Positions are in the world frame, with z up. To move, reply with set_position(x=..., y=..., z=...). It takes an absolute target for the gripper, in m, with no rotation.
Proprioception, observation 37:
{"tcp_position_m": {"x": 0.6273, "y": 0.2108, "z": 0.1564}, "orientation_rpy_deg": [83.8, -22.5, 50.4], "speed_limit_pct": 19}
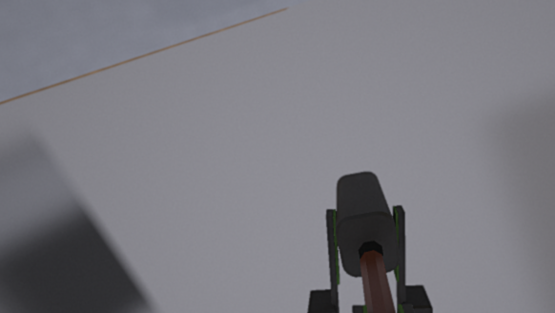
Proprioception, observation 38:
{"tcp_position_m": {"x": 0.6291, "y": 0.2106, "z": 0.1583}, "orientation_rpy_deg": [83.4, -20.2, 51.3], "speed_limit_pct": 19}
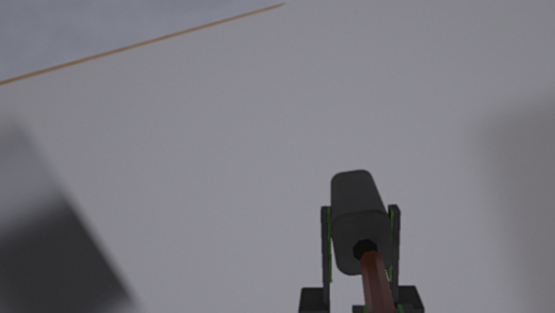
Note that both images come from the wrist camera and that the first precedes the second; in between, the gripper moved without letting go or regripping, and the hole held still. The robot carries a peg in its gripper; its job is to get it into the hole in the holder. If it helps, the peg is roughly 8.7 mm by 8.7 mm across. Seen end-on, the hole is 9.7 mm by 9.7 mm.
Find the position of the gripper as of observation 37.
{"x": 0.6273, "y": 0.2108, "z": 0.1564}

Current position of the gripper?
{"x": 0.6291, "y": 0.2106, "z": 0.1583}
